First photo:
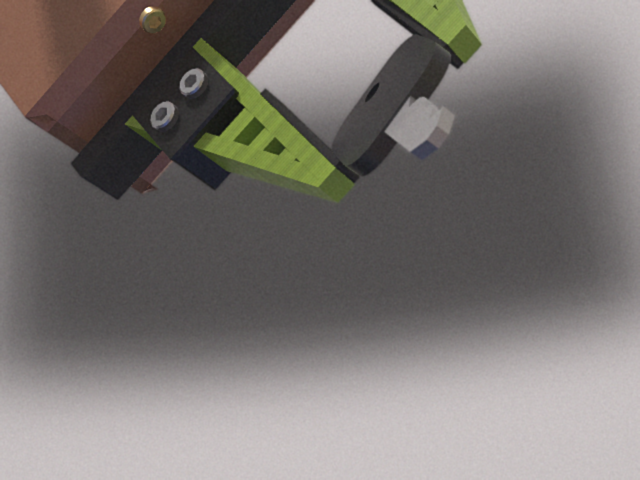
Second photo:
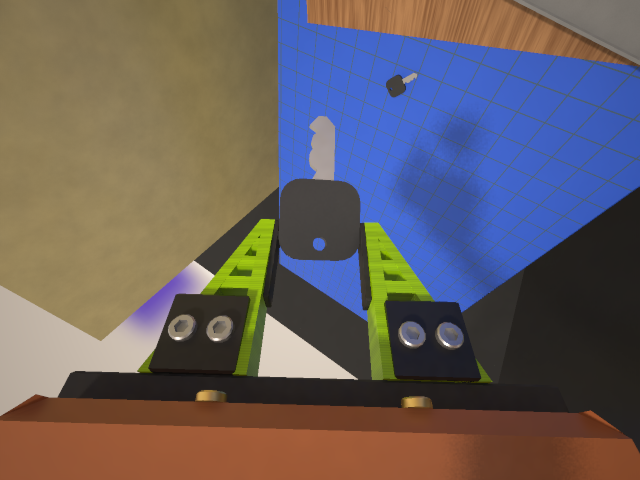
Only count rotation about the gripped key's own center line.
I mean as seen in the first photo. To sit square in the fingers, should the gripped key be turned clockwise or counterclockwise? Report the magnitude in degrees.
7° clockwise

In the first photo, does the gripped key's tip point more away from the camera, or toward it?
toward

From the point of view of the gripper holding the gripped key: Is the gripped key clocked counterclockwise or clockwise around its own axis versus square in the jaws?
clockwise

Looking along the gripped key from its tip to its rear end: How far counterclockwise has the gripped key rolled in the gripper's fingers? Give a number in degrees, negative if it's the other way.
+7

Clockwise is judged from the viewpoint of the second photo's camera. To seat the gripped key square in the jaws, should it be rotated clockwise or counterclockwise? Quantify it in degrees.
7° counterclockwise
